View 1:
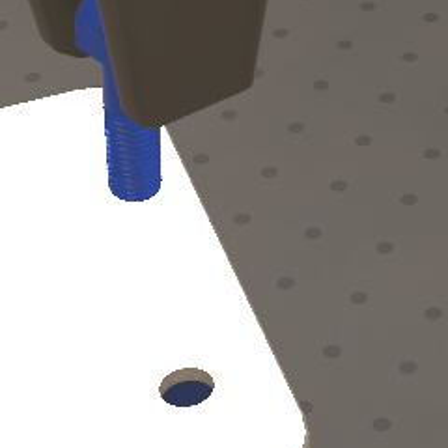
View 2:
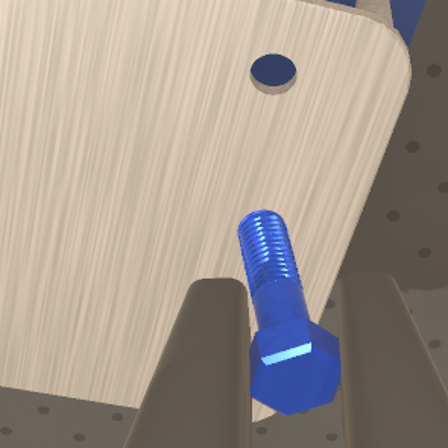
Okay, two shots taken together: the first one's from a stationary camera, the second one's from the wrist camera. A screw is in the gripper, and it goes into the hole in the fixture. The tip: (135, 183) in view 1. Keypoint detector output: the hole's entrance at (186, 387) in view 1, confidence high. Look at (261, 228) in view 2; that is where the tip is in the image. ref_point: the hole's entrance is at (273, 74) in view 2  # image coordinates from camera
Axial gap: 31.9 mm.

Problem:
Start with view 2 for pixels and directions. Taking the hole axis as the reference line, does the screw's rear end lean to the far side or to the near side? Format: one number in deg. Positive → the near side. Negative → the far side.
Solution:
1

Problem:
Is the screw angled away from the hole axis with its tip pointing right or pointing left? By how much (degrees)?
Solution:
left, 8°

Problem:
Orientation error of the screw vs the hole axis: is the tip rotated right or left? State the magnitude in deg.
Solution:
left, 8°

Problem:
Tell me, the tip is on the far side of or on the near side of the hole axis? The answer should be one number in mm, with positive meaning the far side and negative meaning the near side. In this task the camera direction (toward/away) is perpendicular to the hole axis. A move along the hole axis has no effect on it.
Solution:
1.8
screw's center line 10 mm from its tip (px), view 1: (132, 120)
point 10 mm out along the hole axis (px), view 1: (177, 327)
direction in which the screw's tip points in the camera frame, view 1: [-0.13, 0.67, 0.73]
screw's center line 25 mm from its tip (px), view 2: (295, 372)
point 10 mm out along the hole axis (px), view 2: (273, 114)
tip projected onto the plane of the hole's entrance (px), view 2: (261, 85)
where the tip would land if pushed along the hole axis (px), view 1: (166, 386)

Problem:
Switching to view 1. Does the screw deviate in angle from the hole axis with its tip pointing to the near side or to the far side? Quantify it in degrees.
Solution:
far side, 7°
